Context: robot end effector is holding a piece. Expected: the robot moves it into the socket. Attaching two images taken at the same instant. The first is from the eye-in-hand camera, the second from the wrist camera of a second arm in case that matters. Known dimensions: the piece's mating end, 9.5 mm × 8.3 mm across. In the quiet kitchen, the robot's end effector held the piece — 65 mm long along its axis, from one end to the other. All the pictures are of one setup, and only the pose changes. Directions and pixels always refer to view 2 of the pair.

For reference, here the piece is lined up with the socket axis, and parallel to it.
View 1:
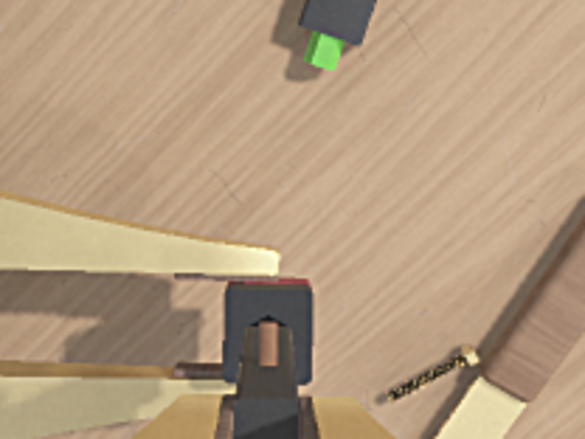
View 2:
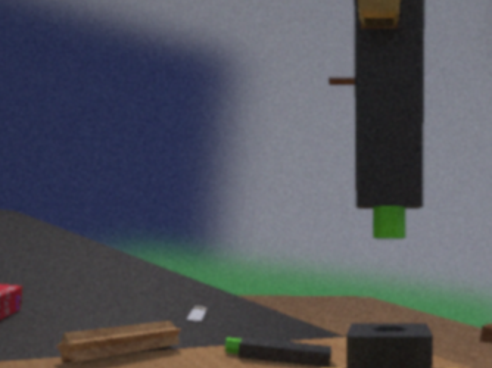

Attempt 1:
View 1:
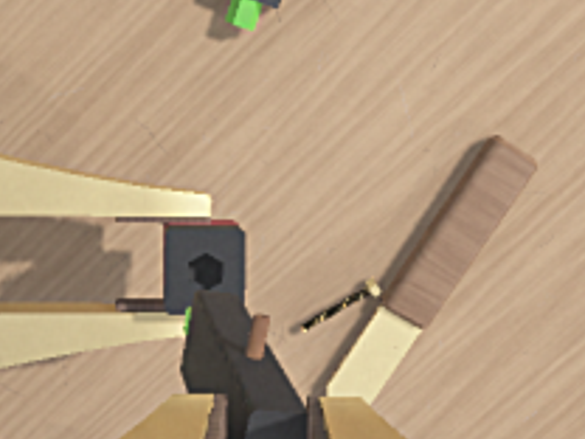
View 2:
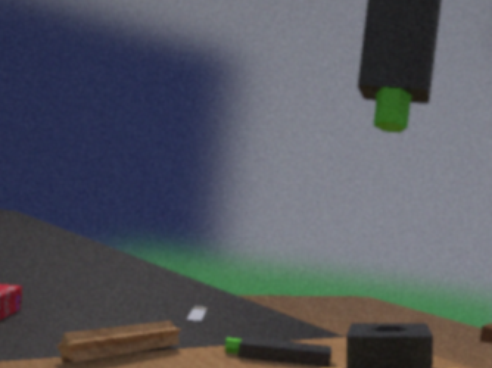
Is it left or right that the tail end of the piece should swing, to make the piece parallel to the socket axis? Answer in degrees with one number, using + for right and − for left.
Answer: -7
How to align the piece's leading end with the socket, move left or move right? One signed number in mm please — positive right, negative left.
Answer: 0
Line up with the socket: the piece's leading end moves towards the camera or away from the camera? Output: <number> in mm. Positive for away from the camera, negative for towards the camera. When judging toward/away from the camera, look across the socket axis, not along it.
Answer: 5
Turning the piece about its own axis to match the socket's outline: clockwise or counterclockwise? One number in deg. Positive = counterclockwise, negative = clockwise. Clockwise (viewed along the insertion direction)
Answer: 9
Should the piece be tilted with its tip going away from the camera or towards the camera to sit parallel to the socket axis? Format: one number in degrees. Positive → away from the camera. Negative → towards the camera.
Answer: 5
